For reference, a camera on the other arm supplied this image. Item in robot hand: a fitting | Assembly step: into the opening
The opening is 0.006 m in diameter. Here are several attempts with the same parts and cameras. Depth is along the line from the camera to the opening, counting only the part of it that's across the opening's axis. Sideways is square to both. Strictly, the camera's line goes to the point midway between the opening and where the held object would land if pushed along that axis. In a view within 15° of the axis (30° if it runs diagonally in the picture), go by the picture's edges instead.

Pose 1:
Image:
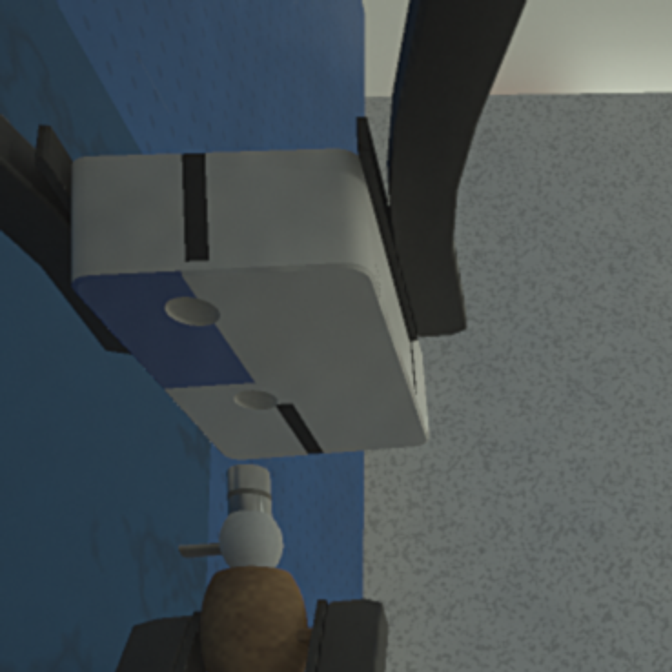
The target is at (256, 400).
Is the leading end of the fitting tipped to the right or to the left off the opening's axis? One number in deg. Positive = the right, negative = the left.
0

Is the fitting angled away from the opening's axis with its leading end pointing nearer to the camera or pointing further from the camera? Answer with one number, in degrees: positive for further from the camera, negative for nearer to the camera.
0

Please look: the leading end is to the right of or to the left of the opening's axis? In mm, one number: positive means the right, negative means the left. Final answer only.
-1.5
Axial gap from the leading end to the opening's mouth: 11.3 mm

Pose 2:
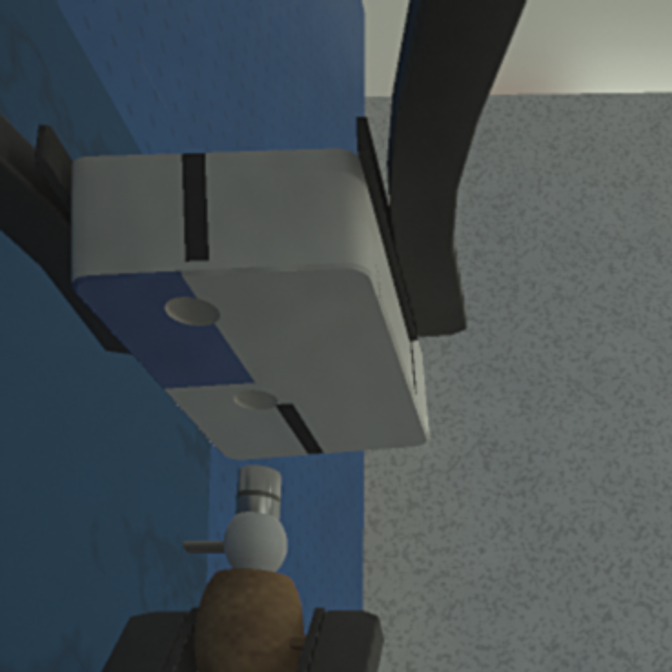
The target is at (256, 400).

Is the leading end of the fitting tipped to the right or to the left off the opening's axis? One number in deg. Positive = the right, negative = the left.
5

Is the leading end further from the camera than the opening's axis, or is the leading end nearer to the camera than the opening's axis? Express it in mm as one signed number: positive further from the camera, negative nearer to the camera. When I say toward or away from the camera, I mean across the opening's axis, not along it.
0.0

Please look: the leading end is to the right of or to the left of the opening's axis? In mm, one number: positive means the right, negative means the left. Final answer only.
0.0
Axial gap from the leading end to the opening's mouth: 11.6 mm

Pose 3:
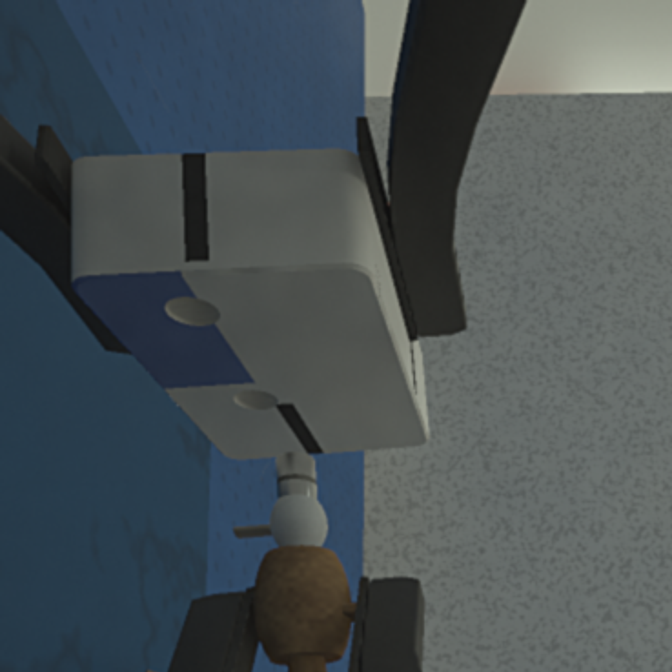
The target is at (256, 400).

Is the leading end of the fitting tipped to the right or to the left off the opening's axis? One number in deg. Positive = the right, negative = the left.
0

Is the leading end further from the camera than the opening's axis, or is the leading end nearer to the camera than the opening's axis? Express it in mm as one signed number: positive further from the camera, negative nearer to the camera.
7.9

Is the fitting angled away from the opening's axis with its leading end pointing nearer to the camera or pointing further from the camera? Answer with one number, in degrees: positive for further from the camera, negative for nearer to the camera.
0

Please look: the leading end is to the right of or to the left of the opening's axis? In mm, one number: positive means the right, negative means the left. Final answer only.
5.0
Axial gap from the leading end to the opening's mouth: 5.6 mm
